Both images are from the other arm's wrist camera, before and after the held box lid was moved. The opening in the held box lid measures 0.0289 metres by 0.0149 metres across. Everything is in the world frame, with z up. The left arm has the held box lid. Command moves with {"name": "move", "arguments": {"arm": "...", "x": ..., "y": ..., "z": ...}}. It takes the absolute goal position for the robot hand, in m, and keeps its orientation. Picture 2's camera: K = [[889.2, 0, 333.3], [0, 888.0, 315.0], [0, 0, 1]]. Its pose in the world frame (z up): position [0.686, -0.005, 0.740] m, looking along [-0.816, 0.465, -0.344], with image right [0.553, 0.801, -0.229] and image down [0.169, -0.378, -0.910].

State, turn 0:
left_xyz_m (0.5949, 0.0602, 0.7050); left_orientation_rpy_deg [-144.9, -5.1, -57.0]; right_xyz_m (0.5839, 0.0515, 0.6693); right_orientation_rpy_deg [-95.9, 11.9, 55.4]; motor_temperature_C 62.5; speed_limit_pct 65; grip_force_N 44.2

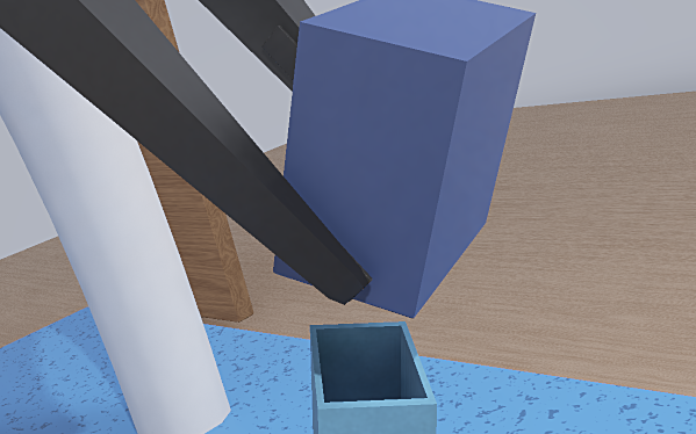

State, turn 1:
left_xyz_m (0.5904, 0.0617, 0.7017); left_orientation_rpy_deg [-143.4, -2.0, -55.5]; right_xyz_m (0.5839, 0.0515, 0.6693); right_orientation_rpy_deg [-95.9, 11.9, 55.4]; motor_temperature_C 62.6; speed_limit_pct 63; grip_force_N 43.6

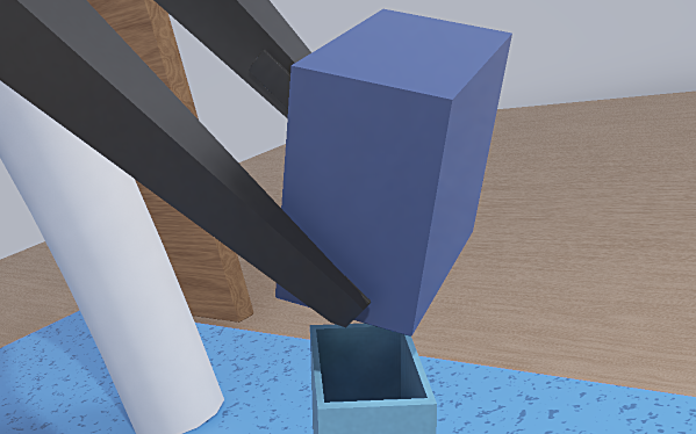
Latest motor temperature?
62.6 C
